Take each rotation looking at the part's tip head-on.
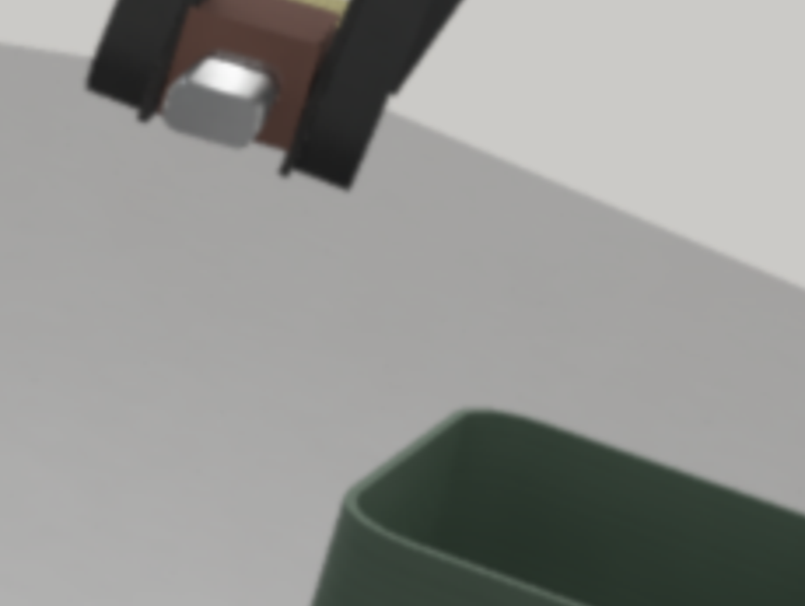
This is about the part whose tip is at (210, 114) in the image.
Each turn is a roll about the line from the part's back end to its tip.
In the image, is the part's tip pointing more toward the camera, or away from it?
toward
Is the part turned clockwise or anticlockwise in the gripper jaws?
anticlockwise
